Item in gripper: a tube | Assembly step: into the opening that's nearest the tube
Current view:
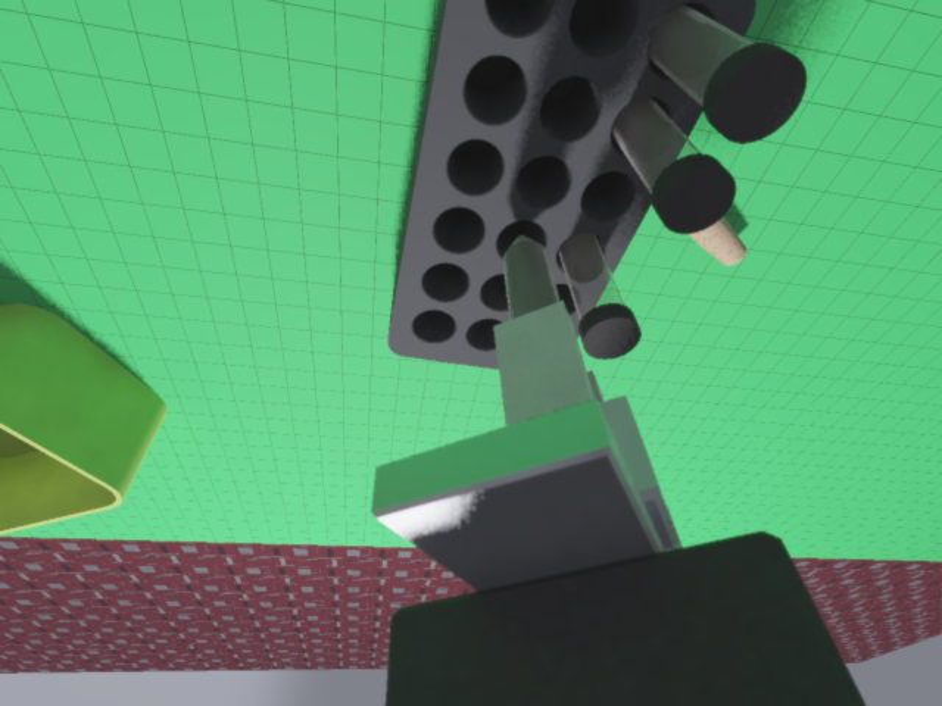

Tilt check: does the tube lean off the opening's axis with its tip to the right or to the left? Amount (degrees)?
right, 1 degree

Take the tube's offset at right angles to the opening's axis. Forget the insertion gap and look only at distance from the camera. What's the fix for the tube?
Move it away from the camera.

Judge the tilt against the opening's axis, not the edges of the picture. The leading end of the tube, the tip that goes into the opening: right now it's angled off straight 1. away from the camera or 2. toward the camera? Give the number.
1

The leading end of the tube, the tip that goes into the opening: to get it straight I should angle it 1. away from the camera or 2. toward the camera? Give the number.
2

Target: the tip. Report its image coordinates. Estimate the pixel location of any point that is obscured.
(521, 240)

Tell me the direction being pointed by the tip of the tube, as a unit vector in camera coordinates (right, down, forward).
[-0.02, -0.68, 0.74]

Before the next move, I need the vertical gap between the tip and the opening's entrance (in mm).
4 mm

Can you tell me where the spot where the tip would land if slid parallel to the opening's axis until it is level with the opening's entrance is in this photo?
(520, 233)
